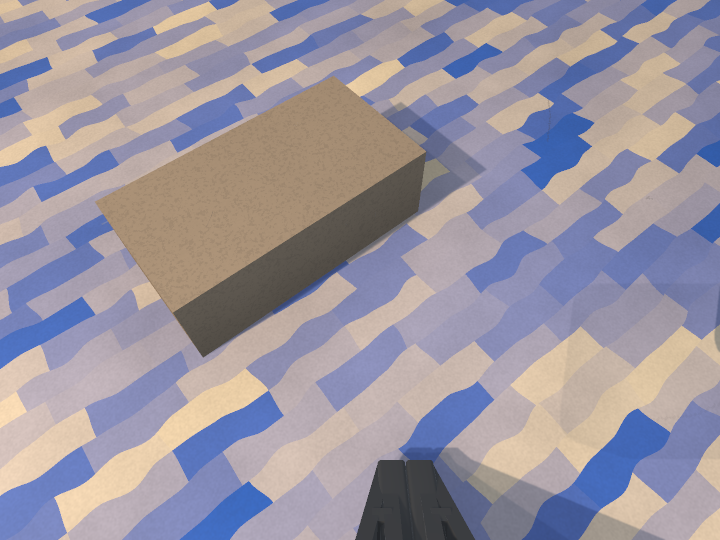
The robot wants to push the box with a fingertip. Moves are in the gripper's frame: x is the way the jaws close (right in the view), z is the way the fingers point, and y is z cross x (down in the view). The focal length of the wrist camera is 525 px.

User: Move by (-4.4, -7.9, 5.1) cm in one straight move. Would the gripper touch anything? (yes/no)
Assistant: yes
